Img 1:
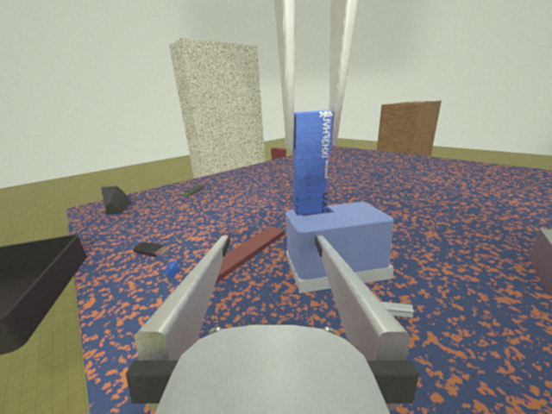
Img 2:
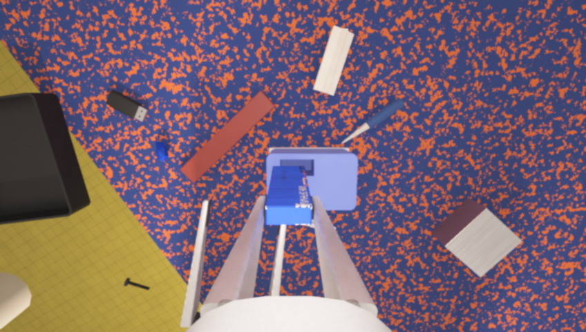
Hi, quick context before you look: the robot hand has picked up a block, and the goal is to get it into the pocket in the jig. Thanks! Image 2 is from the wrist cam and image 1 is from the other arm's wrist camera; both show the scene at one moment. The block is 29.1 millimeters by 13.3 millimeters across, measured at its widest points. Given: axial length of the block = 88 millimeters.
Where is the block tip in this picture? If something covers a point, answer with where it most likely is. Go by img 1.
(309, 211)

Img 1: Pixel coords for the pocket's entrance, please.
(316, 211)

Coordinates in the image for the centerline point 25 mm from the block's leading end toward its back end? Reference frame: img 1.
(310, 186)

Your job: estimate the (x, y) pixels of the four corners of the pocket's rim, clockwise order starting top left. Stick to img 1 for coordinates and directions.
(298, 210), (328, 207), (334, 212), (302, 216)

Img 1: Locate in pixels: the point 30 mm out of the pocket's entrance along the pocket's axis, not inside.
(315, 181)

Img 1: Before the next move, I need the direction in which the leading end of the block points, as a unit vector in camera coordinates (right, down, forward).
[0.04, 0.90, 0.44]

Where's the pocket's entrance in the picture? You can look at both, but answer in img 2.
(297, 167)

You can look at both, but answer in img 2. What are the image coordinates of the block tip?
(288, 172)

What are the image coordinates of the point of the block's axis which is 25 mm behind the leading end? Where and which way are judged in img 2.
(288, 181)

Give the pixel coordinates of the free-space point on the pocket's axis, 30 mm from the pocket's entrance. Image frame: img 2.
(297, 173)

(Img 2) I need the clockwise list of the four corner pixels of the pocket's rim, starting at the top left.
(280, 159), (314, 159), (313, 176), (280, 176)

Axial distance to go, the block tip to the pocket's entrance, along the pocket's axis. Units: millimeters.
2.6 mm

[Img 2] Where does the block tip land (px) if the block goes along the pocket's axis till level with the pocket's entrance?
(288, 172)

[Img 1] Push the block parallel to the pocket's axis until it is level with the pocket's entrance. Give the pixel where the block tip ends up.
(309, 213)

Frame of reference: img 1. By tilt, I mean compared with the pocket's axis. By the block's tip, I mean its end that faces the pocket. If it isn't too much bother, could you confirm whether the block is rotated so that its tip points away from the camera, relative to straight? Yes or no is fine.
Yes

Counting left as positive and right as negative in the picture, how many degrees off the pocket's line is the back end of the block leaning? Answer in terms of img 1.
-2°

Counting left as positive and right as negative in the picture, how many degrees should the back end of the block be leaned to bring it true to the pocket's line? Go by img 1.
2°

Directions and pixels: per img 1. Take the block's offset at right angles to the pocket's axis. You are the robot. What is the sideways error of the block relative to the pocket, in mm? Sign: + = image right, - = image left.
-6.1 mm

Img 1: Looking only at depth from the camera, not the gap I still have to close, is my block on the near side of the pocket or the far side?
It's on the near side.

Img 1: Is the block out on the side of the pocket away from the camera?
No
